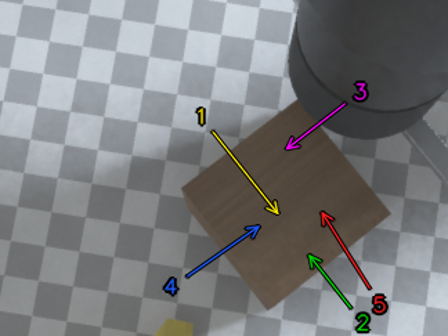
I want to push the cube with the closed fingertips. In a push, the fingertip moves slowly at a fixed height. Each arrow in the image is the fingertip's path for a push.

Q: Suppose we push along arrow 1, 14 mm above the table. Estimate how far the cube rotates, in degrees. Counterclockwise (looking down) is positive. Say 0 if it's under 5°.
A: 0
